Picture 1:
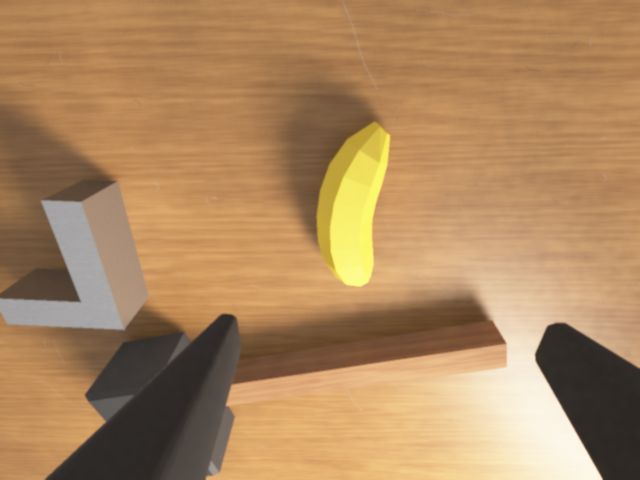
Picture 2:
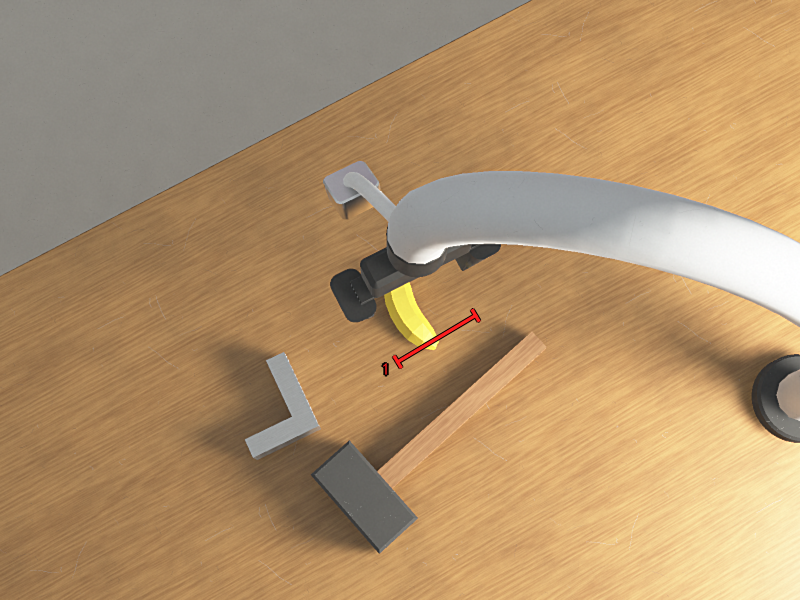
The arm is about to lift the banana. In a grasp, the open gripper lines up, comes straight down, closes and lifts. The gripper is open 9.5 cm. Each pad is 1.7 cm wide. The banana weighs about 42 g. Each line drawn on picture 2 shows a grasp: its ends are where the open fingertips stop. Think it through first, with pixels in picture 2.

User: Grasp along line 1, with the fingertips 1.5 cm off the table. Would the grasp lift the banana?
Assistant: Open fingertips: (397, 361) and (475, 315)
Way in: clear.
The fingers overlap it by 0.8 cm from their tips.
They meet a corner or a slope.
That's too steep for friction to hold.
Answer: No
